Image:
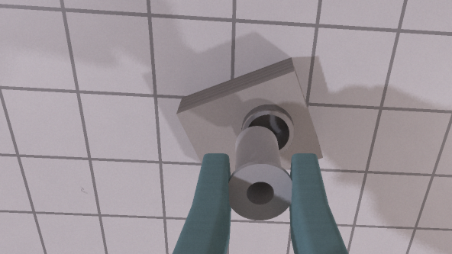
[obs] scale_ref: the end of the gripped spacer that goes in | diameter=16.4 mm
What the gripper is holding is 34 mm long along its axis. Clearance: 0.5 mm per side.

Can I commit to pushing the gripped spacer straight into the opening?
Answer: Not yet. Move the gripped spacer 4.7 mm to the right and 0.6 mm away from the viewer. Then slide it straight in.

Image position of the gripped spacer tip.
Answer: x=256, y=145

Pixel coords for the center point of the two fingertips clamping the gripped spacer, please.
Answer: x=260, y=175

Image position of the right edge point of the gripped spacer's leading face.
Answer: x=277, y=144

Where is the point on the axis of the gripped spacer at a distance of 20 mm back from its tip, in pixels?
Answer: x=258, y=171

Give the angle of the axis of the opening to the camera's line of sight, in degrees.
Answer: 26

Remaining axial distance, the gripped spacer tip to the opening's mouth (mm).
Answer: 10.4 mm

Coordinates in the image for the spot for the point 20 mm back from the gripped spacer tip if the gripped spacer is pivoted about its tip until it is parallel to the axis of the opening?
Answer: x=257, y=171

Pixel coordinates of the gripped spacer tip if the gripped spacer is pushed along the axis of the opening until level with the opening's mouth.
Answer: x=256, y=133
